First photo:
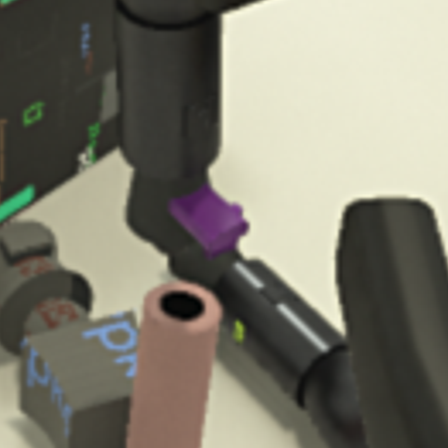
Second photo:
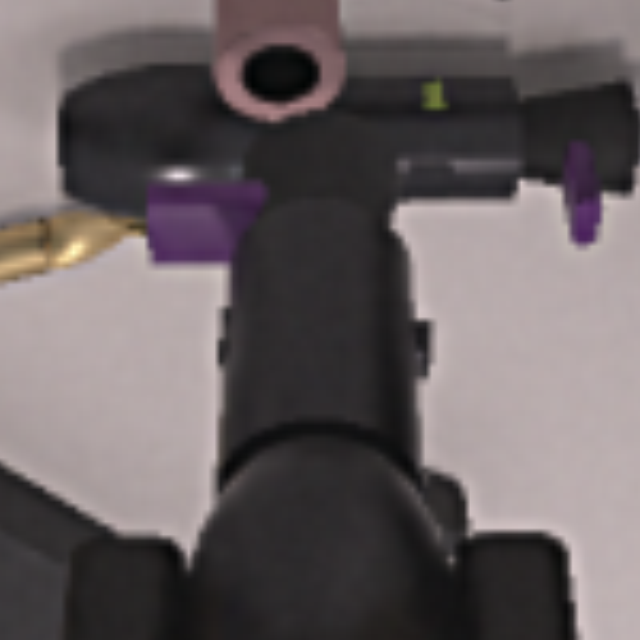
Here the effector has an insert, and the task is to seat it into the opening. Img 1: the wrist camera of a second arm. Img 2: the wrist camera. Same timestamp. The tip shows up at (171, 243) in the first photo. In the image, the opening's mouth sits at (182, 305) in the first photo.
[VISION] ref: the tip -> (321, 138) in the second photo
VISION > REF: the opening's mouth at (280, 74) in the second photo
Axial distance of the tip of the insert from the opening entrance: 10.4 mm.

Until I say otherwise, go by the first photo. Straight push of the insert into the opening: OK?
No. Swing the insert's back end 5 deg right and 9 deg away from the camera, pivoting on its tip. Shift the insert 3 mm right and 2 mm toward the camera. Then slide it straight in.
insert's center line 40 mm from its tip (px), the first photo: (169, 45)
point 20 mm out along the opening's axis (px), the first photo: (195, 203)
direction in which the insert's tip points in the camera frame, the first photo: [0.06, 0.81, 0.58]
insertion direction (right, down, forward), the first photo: [-0.06, 0.89, 0.46]
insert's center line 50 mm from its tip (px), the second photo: (319, 513)
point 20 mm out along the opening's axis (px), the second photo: (290, 221)
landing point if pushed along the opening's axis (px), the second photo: (314, 65)
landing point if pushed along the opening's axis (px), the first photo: (164, 295)
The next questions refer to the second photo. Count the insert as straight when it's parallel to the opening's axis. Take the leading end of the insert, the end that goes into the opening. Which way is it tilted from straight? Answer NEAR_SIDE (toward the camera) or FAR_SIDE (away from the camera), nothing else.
FAR_SIDE
